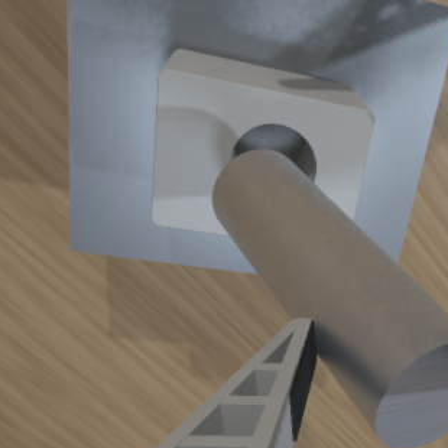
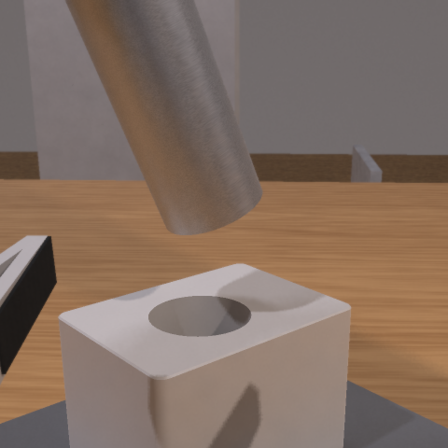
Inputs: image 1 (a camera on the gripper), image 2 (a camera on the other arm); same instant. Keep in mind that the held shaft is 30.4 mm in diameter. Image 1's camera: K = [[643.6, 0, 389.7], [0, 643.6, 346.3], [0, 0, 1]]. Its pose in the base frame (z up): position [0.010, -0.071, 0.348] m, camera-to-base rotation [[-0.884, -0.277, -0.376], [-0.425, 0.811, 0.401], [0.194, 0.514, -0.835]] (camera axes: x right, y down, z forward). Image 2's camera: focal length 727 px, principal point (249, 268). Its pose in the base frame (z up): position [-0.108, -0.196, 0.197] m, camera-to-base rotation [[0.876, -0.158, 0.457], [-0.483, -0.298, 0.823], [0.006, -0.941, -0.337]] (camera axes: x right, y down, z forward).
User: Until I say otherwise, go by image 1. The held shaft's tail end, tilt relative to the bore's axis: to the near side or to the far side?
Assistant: far side
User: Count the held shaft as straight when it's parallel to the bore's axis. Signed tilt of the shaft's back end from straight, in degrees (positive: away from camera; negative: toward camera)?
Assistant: +10.1°
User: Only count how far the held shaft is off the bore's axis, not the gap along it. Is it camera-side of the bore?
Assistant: Yes.
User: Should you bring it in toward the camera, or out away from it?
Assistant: Out away from it
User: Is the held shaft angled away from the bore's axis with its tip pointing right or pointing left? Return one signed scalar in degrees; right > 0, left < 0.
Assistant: -19.4
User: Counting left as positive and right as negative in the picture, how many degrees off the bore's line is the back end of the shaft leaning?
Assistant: -19.4°
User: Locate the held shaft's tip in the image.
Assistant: (258, 195)
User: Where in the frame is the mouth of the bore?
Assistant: (274, 167)
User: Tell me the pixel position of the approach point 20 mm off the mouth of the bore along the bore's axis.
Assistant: (276, 184)
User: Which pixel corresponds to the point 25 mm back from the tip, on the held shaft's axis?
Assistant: (290, 231)
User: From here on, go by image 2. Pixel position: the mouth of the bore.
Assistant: (200, 314)
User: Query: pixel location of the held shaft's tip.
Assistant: (213, 207)
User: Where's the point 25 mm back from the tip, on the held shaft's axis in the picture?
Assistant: (182, 129)
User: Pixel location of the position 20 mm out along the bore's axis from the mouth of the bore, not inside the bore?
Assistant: (198, 252)
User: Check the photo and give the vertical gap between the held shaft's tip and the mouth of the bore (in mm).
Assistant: 32
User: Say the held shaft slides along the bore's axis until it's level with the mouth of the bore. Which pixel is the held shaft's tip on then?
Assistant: (214, 308)
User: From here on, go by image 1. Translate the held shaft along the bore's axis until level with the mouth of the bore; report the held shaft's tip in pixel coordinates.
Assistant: (256, 166)
